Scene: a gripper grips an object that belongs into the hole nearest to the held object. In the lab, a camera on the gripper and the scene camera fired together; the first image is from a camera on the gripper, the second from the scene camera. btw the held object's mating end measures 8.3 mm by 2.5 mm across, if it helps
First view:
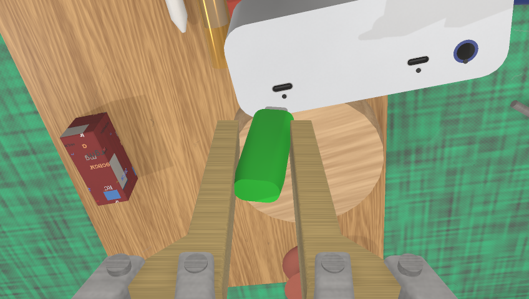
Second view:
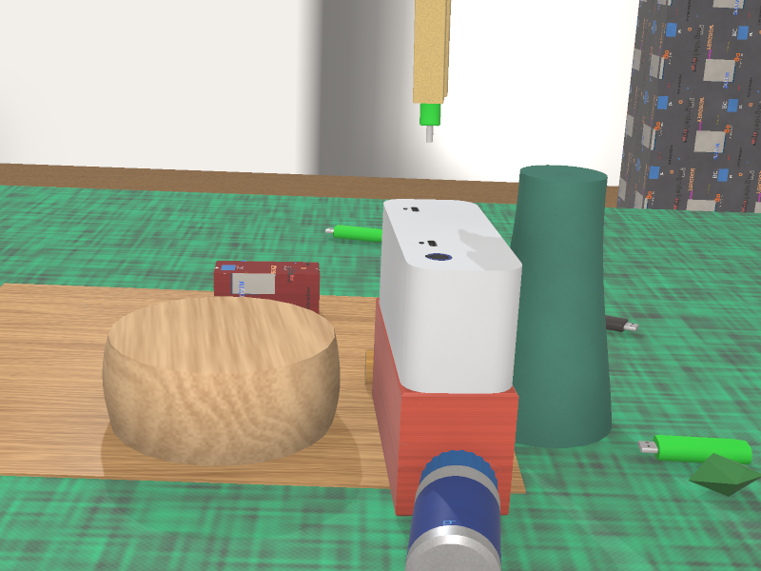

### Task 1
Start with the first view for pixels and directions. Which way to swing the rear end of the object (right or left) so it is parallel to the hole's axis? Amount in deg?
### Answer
Right, 8°
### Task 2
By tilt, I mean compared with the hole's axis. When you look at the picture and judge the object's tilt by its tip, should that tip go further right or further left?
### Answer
The tip should go further left.
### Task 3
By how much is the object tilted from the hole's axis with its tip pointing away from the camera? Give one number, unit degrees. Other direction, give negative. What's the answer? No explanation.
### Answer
-1
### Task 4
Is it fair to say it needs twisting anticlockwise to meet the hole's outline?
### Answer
Yes
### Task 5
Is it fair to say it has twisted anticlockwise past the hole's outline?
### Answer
No
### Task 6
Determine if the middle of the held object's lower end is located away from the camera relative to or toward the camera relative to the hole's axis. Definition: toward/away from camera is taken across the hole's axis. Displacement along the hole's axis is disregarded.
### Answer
Toward
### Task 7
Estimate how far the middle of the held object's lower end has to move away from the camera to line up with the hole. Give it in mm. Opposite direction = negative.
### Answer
5
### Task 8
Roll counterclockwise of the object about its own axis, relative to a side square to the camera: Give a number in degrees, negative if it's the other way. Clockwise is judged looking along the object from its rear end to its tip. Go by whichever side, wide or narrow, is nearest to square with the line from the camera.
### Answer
11
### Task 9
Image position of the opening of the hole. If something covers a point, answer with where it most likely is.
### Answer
(282, 87)
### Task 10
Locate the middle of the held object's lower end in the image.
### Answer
(276, 109)
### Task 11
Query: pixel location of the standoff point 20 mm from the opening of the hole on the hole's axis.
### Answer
(284, 108)
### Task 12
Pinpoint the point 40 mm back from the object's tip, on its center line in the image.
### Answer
(259, 177)
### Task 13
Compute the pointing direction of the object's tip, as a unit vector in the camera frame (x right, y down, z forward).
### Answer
[0.14, -0.56, 0.82]
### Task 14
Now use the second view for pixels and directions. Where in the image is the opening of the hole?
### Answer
(415, 209)
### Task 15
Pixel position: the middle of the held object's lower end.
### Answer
(429, 142)
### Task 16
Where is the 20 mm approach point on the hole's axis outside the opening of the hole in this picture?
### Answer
(417, 163)
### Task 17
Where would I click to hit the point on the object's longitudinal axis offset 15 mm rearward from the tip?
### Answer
(430, 106)
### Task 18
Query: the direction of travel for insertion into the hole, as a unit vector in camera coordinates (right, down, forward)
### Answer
[-0.04, 0.95, 0.30]
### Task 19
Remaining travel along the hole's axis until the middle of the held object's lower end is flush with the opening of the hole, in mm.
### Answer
29 mm
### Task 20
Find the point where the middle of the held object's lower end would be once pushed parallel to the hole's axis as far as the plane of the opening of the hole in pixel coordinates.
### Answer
(425, 208)
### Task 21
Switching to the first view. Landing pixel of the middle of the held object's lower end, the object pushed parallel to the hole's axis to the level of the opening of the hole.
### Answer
(275, 78)
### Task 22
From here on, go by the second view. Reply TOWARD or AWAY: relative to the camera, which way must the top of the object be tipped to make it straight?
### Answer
TOWARD
